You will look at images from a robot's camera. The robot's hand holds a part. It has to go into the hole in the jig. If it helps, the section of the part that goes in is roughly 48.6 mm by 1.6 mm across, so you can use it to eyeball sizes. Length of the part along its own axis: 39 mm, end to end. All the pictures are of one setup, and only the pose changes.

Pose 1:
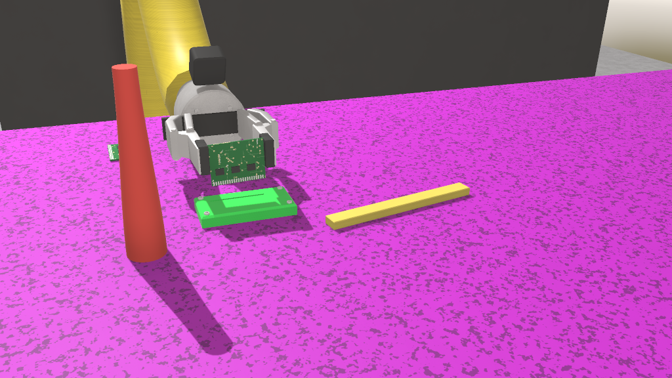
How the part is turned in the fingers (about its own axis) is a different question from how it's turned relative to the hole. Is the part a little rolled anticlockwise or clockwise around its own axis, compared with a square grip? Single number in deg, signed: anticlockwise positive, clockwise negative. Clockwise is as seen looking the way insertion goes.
0.0

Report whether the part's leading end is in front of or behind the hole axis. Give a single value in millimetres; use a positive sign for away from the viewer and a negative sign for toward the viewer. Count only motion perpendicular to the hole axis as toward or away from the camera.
-4

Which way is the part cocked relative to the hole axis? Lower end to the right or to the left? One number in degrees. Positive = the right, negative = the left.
2.0

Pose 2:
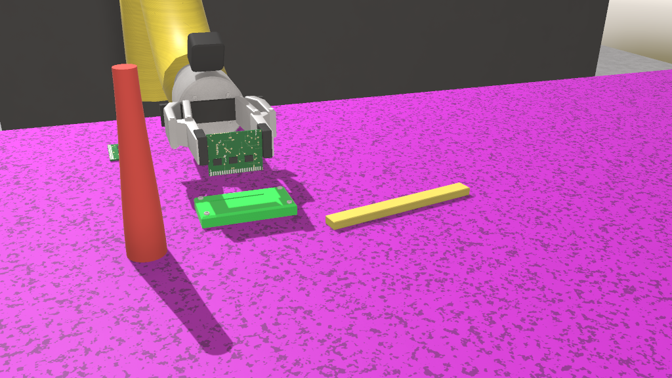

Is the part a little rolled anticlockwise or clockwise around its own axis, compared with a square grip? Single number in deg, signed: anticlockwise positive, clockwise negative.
0.0

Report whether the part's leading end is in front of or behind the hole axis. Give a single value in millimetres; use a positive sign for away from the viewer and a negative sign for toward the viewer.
0

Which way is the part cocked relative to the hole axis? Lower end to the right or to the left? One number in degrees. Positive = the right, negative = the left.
0.0

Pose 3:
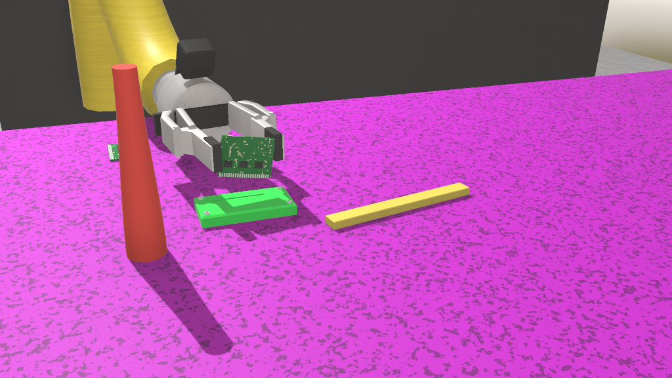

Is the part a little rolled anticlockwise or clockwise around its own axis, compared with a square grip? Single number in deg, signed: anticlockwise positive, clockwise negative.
-9.0

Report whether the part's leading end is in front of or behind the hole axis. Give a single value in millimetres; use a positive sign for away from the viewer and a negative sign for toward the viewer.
1

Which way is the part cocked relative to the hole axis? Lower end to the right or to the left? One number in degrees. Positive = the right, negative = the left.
-9.1

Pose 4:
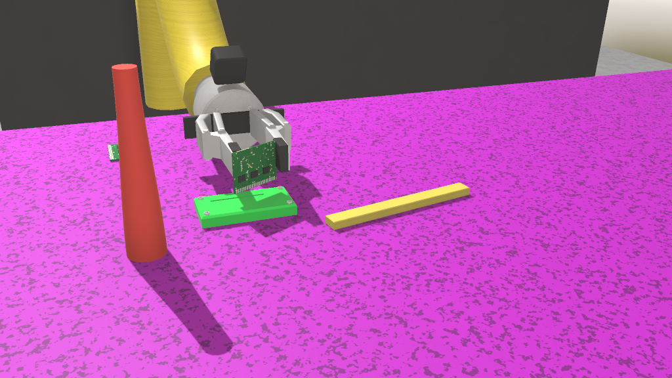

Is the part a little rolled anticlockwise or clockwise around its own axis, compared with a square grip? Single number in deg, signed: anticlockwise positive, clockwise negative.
26.1

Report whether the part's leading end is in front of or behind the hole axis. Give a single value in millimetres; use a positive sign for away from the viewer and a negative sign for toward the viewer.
0

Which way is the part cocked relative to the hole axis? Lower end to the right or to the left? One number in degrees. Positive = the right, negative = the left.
0.0

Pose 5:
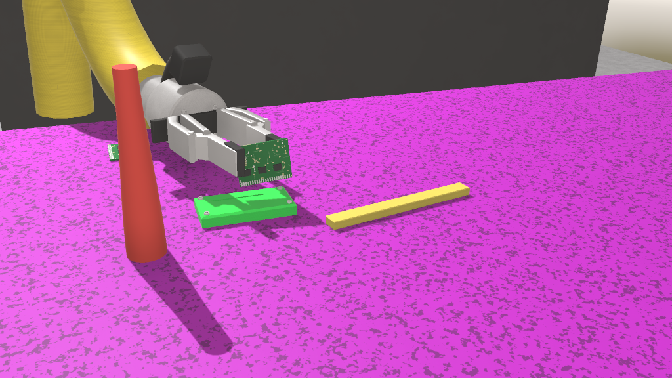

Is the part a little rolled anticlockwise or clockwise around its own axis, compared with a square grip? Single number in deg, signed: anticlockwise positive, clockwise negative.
-22.7

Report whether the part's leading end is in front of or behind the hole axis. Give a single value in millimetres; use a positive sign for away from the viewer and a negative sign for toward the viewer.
3

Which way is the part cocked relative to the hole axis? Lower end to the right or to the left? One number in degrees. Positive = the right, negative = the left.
5.7

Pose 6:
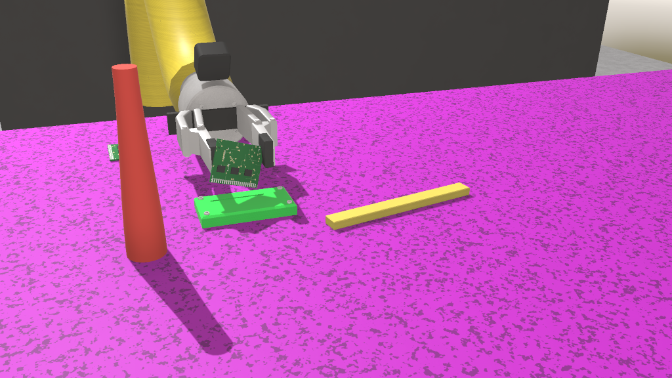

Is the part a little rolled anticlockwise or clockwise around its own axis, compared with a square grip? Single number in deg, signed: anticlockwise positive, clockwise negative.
19.3

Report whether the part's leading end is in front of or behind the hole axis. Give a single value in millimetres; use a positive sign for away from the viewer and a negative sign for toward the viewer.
-3

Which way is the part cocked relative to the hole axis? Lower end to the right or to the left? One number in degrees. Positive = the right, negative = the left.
-13.2

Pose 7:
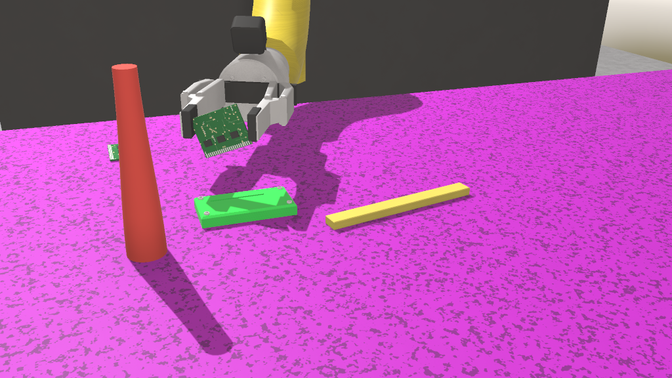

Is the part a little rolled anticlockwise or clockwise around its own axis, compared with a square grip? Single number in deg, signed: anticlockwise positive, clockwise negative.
-7.3

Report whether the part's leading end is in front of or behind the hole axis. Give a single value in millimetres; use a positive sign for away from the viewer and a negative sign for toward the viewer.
20

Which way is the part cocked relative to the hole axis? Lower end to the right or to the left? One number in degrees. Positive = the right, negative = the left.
19.3
